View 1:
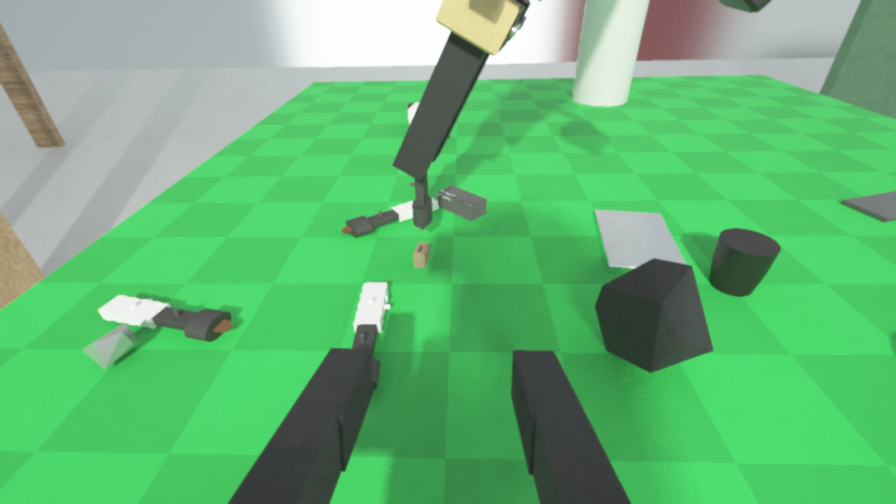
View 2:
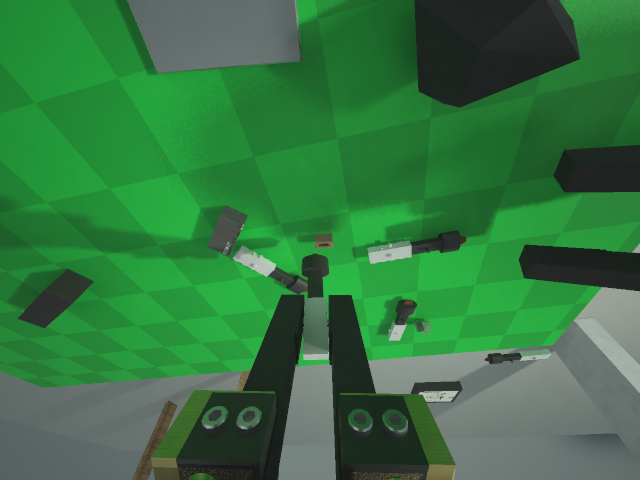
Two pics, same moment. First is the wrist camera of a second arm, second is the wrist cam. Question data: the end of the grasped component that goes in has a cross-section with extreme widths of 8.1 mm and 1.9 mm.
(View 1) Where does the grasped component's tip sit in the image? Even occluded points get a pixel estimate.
(423, 228)
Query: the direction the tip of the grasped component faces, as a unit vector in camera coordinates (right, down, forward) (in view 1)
[0.01, 0.81, 0.58]
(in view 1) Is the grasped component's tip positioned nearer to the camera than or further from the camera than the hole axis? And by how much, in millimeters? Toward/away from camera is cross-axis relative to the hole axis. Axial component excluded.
6.1 mm further
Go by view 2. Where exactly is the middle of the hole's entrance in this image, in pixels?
(323, 245)
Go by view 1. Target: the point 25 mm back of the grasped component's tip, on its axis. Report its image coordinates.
(421, 191)
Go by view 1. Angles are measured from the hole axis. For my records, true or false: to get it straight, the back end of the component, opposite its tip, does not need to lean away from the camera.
False
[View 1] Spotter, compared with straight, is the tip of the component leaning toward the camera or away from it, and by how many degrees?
Away from the camera, 2°
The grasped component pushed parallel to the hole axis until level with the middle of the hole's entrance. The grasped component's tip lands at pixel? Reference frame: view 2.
(315, 245)
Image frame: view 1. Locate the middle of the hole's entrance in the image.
(421, 248)
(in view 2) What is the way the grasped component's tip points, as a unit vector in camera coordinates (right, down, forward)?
[-0.02, -0.62, 0.78]
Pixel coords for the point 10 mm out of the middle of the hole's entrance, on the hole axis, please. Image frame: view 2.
(323, 254)
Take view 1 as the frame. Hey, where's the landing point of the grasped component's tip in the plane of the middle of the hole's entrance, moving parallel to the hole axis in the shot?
(424, 242)
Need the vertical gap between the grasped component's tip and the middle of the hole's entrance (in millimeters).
10.1
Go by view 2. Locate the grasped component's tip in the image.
(315, 254)
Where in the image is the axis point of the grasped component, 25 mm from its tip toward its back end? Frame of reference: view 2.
(315, 280)
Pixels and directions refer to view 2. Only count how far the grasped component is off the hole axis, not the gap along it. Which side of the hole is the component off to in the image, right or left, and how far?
Left, 6.4 mm
